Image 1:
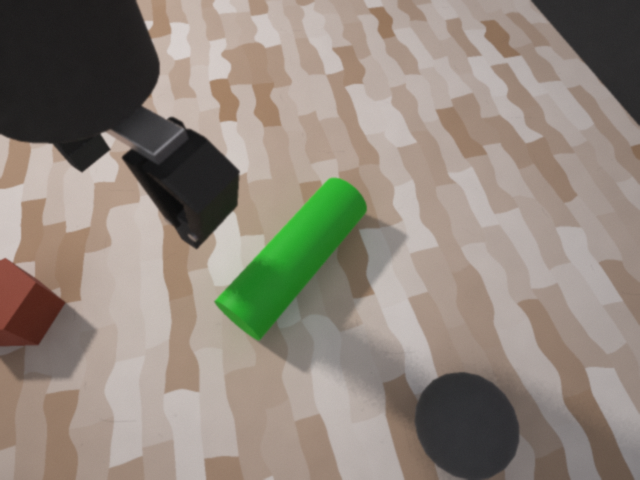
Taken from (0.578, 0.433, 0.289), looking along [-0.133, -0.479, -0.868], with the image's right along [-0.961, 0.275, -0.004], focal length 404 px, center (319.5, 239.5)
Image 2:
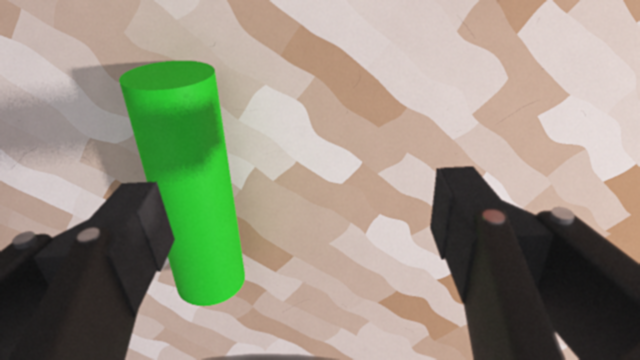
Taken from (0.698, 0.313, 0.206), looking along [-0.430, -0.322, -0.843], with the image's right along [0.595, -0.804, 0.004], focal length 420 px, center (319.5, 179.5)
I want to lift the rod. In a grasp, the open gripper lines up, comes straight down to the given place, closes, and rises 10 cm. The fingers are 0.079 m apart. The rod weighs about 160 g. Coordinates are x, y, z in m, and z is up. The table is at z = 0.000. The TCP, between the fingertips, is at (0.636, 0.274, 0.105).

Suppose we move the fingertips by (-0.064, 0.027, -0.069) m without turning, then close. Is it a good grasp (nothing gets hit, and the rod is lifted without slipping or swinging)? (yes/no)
no

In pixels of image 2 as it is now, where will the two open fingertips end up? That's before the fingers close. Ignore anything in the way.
(100, 184) and (262, 176)

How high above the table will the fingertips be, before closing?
0.036 m

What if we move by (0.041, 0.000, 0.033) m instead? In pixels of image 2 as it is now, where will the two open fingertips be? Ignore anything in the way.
(208, 176) and (629, 155)

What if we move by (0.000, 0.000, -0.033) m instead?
(194, 157) and (411, 146)
